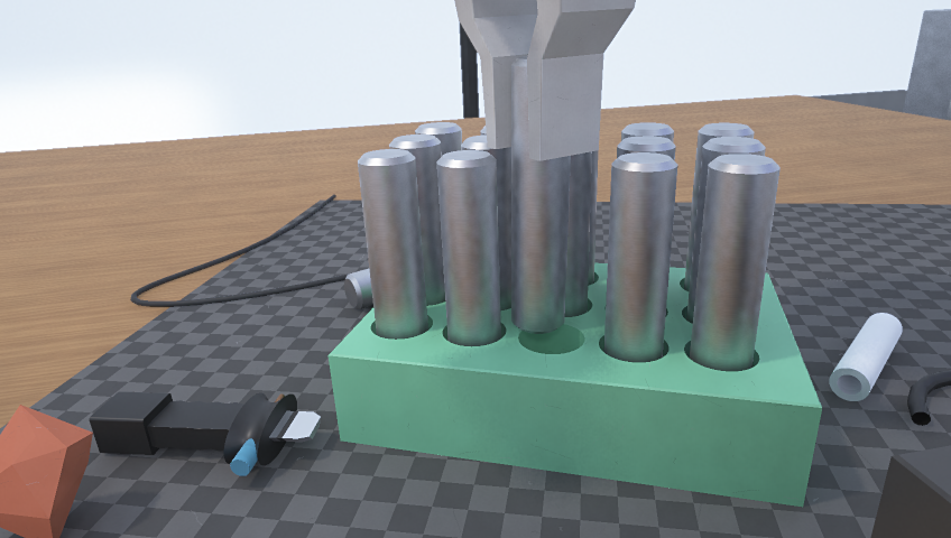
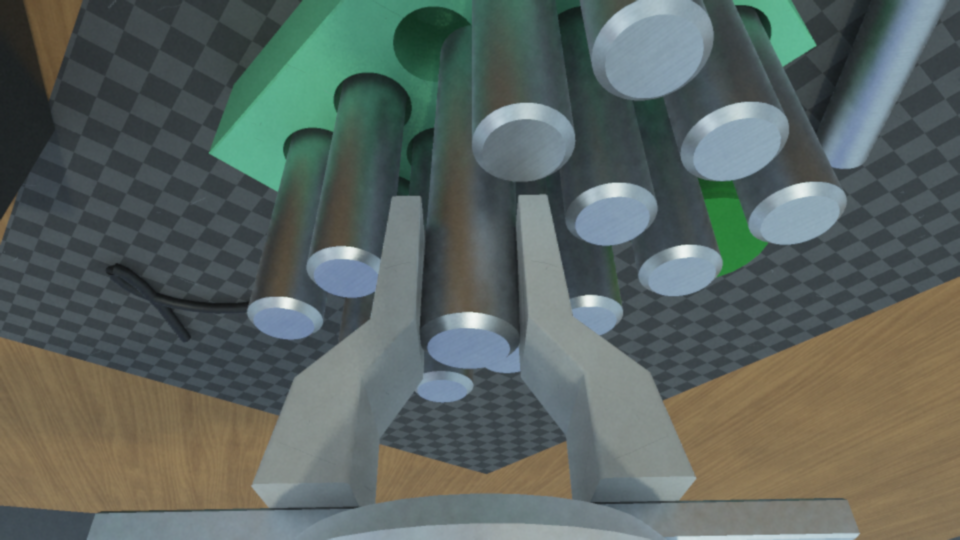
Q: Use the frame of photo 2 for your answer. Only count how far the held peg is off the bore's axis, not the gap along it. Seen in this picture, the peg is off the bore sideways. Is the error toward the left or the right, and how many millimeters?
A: Toward the right, 11 mm
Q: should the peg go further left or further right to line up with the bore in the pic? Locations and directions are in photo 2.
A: further left
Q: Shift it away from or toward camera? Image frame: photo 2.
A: Toward
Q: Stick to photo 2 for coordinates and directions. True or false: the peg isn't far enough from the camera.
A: False
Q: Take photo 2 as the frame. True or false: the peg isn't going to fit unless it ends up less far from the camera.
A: True
